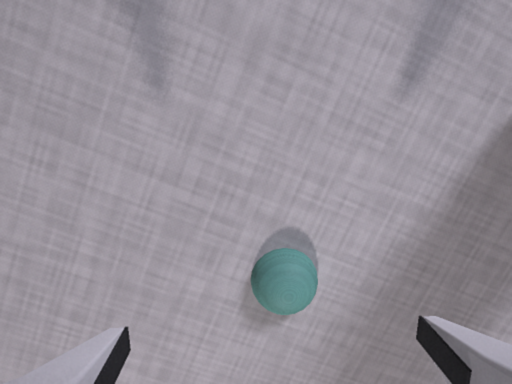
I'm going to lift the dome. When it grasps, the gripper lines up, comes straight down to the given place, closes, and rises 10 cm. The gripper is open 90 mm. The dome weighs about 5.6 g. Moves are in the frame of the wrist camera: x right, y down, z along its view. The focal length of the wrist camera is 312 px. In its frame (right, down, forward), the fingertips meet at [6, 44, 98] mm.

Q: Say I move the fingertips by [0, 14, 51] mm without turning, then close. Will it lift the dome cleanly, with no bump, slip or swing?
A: No
